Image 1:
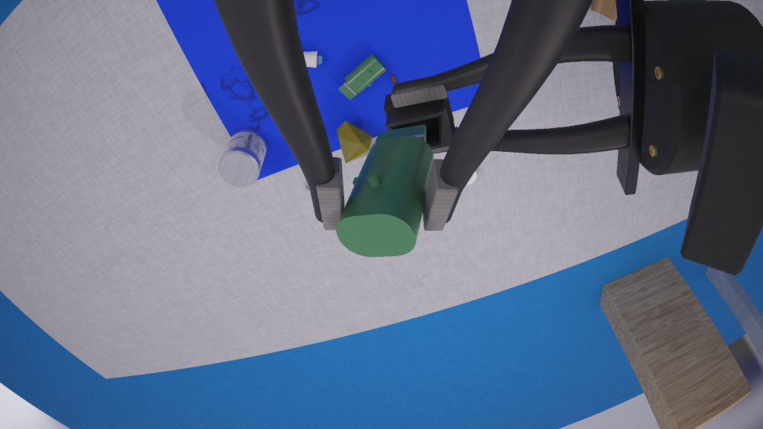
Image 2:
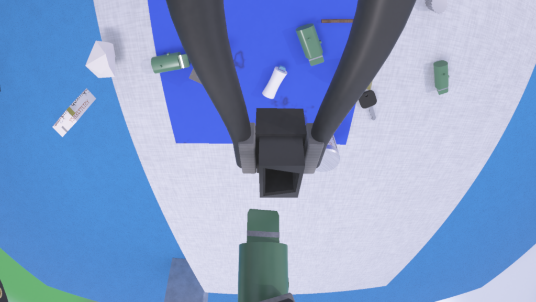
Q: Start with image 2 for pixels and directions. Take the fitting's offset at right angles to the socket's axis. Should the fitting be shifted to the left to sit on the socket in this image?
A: No

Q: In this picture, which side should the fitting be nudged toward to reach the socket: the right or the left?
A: It should be nudged toward the right.

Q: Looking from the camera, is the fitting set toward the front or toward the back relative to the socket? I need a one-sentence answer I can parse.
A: It is set toward the back.

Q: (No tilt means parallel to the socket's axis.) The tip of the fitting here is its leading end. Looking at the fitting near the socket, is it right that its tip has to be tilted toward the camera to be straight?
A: No
